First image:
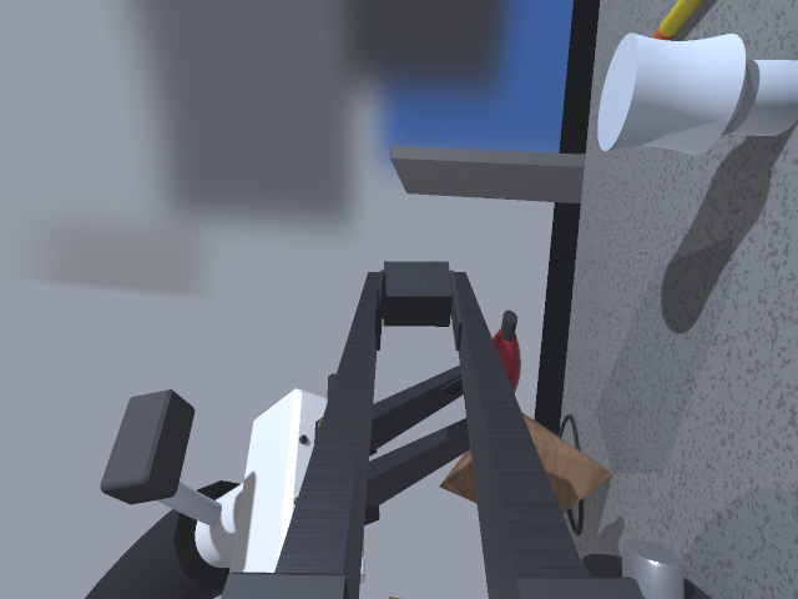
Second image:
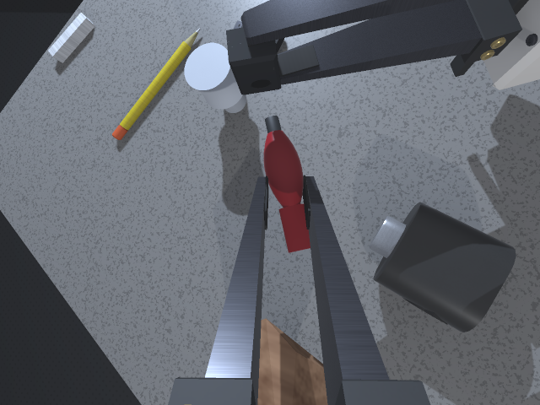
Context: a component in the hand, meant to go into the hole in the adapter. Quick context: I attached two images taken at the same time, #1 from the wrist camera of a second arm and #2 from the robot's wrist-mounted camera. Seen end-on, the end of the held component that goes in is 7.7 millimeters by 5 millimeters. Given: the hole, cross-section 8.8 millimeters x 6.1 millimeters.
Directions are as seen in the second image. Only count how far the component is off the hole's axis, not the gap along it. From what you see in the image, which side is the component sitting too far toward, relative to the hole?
The right
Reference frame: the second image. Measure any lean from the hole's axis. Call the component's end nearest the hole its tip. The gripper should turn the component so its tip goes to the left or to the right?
So the tip goes to the right.
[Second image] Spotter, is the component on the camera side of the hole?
No
